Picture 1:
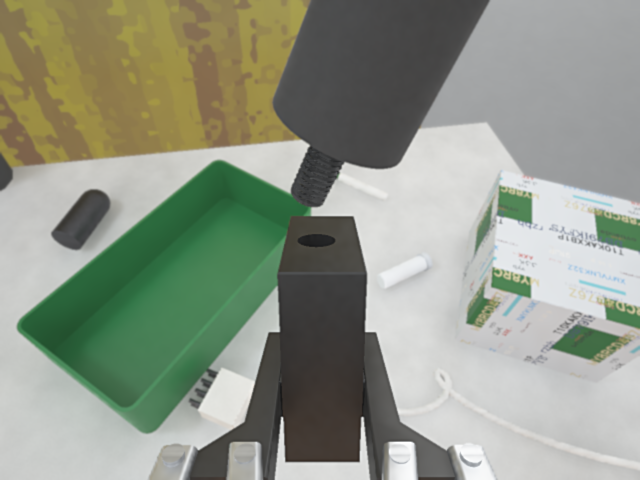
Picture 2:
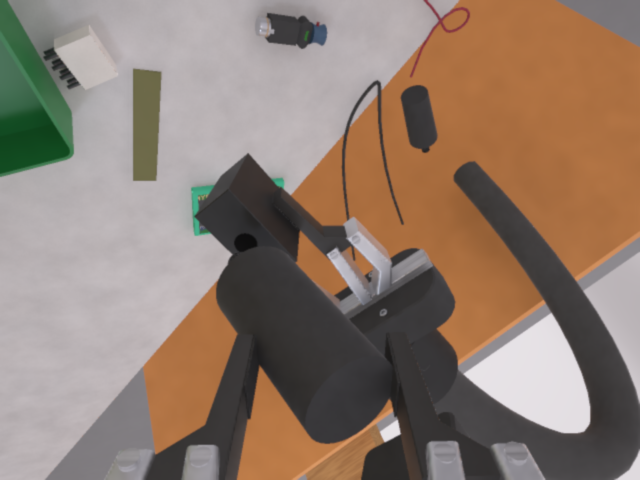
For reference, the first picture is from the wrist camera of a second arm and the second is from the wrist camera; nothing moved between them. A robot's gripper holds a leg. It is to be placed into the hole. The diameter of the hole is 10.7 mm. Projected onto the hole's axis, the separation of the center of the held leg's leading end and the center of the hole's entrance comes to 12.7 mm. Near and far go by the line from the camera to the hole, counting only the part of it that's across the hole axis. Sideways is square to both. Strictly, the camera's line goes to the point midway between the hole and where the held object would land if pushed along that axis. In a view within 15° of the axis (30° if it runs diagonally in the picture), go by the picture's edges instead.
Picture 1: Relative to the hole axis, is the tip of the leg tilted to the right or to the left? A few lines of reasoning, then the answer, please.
Tip at (306, 196)
30 mm back along its center line: (355, 93)
If it were straight, that would be at (305, 75)
The difference has a component of 48.2 px to the right
At about 4.3 px/mm, that's 48.2 / 4.3 = 11.2 mm
Its back end leans asin(11.2 / 30) = 22° that way, so its tip points to the left
So: Left

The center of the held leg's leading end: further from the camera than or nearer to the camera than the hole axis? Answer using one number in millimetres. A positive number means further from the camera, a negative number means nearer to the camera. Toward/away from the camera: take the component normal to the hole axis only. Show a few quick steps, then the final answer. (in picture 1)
Picture 1: tip at (306, 196), hole at (316, 240)
Picture 2: tip at (238, 261), hole at (245, 243)
Let g be the gap along the axis, d the offset away from picture 1's camera, and s the offset to the right in picture 1
s ≈ -2.5 mm
In picture 1 it looks 11.7 mm out along the axis: 0.94 g + 0.35 d = 11.7
In picture 2 it looks -0.6 mm across the axis (right is positive): -0.87 d + 0.49 s = -0.6
Solving: g = 12.7 mm, d = -0.7 mm
So: -0.7

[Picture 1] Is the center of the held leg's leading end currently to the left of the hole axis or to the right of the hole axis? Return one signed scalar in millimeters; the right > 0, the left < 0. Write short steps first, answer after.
Tip at (306, 196), hole at (316, 240)
Gap along the axis ≈ 12.7 mm
Pushed straight in, it lands at (307, 241)
Its miss has a component of 9.0 px to the left
Scale that way ≈ 3.6 px/mm
Offset = 9.0 / 3.6 = 2.5 mm
So: -2.5

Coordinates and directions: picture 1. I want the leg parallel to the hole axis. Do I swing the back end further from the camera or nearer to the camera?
Further
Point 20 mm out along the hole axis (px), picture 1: (316, 168)
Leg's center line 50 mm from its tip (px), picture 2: (290, 325)
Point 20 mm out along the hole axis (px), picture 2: (238, 265)
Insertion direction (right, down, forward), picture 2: [-0.01, -0.46, 0.89]
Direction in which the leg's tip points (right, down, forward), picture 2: [-0.50, -0.40, 0.77]
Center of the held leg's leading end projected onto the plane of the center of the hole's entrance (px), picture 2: (242, 248)
